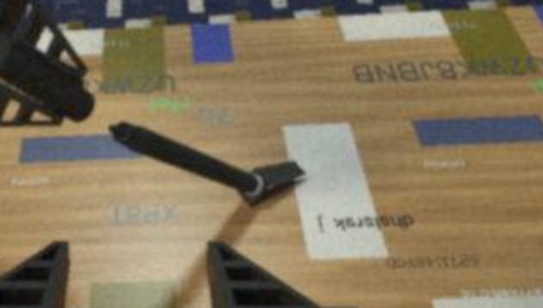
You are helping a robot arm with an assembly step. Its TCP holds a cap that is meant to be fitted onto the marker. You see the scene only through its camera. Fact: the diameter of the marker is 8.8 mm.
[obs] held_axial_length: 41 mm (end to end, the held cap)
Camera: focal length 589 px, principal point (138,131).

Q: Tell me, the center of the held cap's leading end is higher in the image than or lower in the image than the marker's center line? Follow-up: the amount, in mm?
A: higher, 2.8 mm
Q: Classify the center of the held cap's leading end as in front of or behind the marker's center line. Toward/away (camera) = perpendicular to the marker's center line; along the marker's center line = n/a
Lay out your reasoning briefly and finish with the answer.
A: Leading end at (82,107), marker at (111,128)
Gap along the axis ≈ 7.7 mm
Pushed straight on, it lands at (96,113)
Its miss has a component of 19.1 px away from the viewer
Scale that way ≈ 2.1 px/mm
Offset = 19.1 / 2.1 = 9.1 mm
Final answer: behind
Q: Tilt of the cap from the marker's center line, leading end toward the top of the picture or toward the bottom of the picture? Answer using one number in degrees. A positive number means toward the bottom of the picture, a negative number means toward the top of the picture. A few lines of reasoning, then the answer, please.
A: Leading end at (82,107)
30 mm back along its center line: (21,69)
If it were straight, that would be at (16,79)
The difference has a component of 11.3 px toward the top of the picture
At about 3.31 px/mm, that's 11.3 / 3.31 = 3.4 mm
Its tail end leans asin(3.4 / 30) = 7° that way, so its leading end points toward the bottom of the picture
Final answer: 7
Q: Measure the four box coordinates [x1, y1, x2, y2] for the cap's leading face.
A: [68, 91, 95, 123]
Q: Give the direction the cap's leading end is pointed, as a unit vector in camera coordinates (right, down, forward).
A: [0.53, 0.35, 0.77]
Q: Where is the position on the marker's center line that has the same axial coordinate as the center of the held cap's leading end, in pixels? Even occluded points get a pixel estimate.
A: (96,122)
